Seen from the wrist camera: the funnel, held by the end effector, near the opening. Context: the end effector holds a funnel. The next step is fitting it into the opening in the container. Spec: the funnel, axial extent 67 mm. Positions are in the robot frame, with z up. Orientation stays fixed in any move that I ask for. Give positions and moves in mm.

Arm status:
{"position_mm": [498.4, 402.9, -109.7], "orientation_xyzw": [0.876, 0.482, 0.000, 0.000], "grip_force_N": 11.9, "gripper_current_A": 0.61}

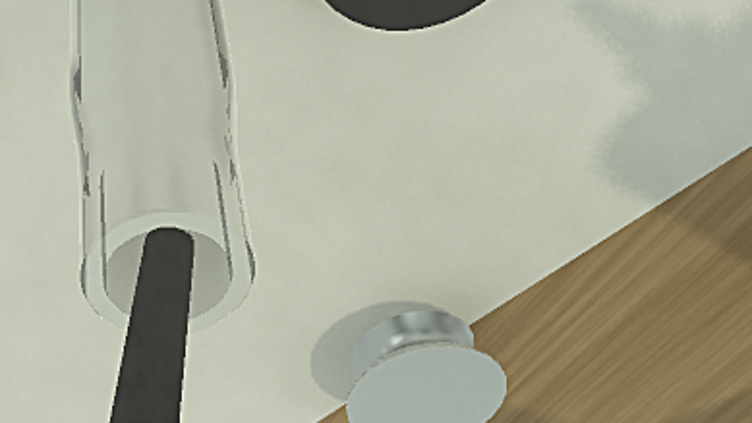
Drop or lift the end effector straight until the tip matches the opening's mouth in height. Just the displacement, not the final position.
[0.0, 0.0, -7.6]
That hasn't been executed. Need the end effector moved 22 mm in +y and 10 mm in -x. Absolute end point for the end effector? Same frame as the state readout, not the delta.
[488.4, 424.9, -109.7]
